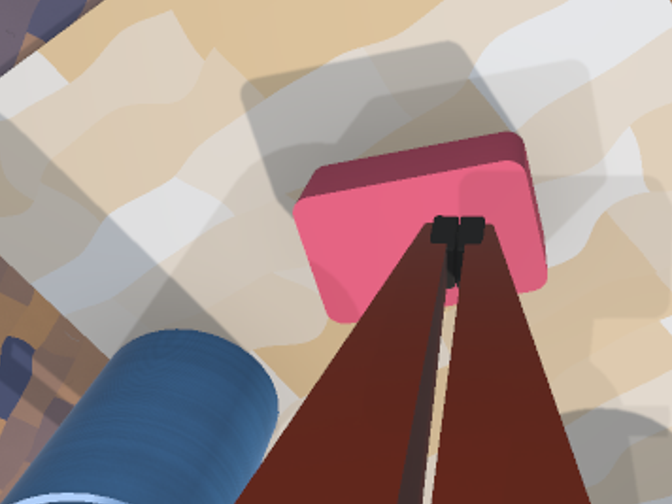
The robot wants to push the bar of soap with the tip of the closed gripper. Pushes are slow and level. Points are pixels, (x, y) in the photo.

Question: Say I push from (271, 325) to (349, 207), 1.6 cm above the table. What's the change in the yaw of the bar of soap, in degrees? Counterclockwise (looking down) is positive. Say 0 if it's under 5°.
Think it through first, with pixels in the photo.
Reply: In the photo, it goes mostly up.
The center of mass is at (426, 227). Projected to the push's height, it's at (425, 231).
The push's line passes left of the center of mass.
Pushing up, left of the center of mass, turns it clockwise.
Answer: -22
